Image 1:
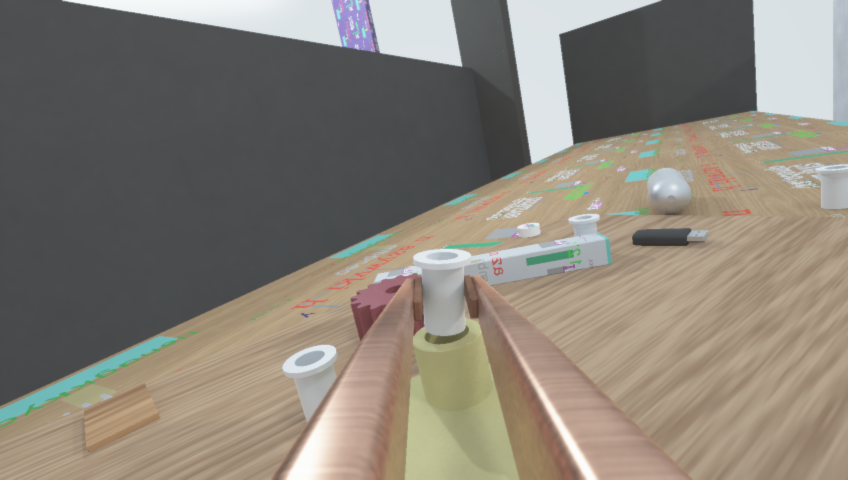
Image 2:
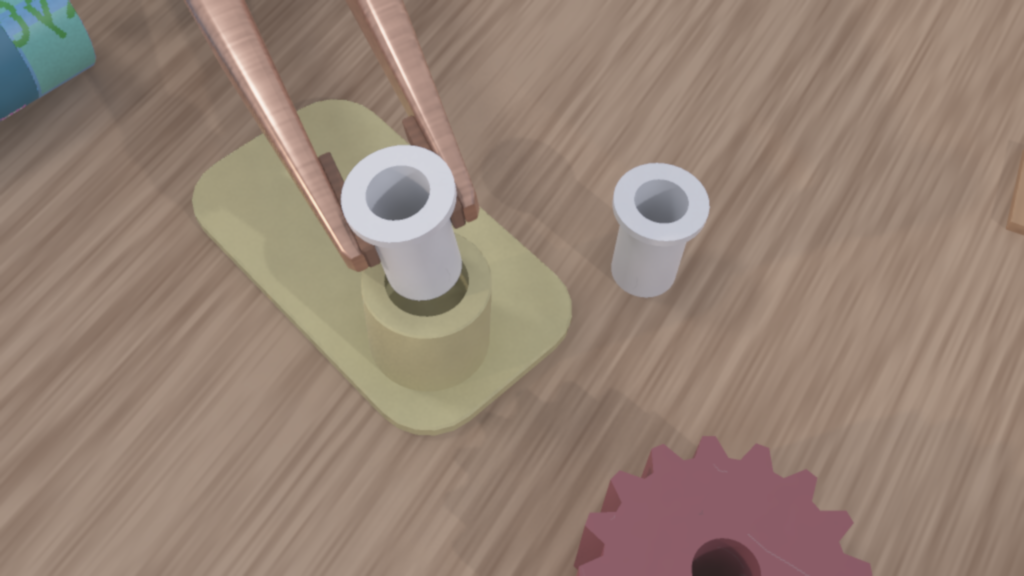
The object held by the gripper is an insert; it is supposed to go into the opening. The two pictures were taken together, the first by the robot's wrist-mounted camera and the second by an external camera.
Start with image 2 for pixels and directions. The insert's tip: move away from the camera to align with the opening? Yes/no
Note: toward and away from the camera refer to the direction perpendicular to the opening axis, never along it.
no
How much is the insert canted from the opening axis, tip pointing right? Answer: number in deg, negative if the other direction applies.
+8.5
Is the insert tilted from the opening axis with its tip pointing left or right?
right
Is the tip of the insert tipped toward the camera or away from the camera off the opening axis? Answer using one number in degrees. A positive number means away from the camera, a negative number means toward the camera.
+3.0
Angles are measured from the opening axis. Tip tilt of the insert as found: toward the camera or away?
As found, the tip is tilted 3.0° away from the camera.
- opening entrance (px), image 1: (446, 333)
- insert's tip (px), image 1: (444, 326)
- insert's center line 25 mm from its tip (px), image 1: (442, 258)
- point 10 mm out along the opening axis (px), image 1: (441, 307)
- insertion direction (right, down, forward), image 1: [0.21, 0.96, 0.20]
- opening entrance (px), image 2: (426, 280)
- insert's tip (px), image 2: (424, 266)
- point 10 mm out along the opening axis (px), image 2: (425, 251)
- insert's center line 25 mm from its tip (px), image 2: (398, 195)
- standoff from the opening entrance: 3 mm
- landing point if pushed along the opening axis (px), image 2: (424, 275)
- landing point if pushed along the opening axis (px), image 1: (446, 334)
